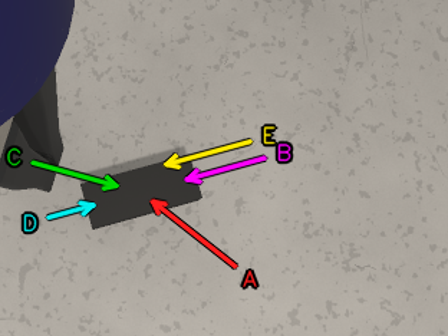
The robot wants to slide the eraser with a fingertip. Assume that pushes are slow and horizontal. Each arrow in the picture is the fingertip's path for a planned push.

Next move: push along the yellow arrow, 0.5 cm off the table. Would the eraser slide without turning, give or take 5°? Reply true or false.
false
